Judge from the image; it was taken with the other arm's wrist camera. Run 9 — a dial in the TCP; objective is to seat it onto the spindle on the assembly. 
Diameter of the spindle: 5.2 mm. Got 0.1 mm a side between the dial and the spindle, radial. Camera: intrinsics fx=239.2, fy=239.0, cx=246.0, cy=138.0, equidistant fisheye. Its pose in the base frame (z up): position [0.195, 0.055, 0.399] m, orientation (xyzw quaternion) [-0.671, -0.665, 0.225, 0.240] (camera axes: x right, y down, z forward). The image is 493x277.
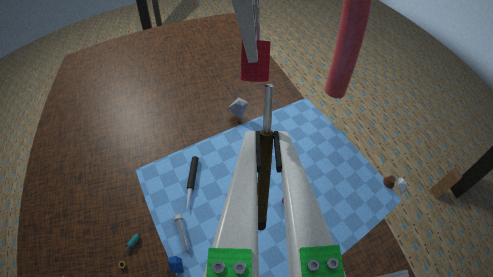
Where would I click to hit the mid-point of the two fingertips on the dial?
(255, 58)
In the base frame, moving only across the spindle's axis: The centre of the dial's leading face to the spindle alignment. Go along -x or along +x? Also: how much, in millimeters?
-x, 0.7 mm
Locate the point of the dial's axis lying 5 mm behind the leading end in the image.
(254, 71)
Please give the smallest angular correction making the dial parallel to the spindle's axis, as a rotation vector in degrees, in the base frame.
[2, 8, 1]
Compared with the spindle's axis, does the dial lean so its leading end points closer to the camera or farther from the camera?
Closer
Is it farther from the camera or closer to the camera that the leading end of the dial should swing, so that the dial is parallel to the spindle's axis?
Farther
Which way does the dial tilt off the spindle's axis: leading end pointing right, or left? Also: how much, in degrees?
Left, 1 degree
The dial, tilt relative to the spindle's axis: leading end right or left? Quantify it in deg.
Left, 1 degree
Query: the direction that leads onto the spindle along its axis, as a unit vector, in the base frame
[0.39, 0.00, -0.92]
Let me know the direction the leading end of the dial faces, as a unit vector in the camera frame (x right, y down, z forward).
[-0.04, 0.93, 0.35]
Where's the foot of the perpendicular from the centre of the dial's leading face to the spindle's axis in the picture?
(269, 79)
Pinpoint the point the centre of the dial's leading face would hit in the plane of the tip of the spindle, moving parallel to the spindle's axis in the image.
(254, 84)
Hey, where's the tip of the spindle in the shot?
(269, 84)
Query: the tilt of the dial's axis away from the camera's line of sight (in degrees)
83 degrees
